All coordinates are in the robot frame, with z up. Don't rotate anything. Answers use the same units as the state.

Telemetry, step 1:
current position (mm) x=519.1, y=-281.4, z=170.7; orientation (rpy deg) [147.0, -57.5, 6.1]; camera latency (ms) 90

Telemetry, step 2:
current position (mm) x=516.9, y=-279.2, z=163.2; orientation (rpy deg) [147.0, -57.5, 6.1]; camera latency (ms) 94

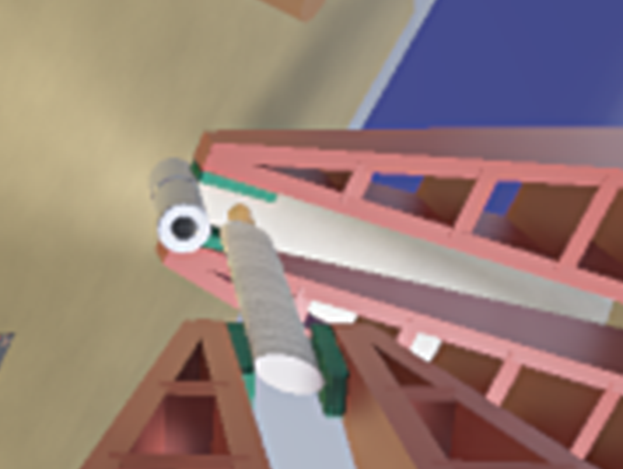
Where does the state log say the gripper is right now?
x=516.9, y=-279.2, z=163.2
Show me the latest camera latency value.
94 ms
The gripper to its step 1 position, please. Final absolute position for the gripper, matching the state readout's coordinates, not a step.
x=519.1, y=-281.4, z=170.7
